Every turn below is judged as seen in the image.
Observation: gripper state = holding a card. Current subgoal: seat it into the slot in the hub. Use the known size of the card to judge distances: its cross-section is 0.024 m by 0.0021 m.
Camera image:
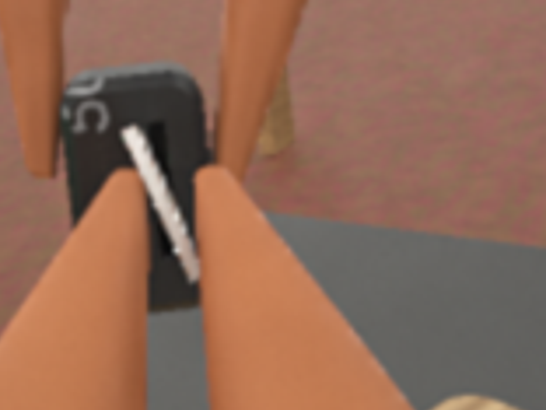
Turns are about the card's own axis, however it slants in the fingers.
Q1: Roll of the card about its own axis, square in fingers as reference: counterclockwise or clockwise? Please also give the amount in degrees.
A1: Counterclockwise, 23°
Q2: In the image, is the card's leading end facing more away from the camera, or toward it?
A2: Away
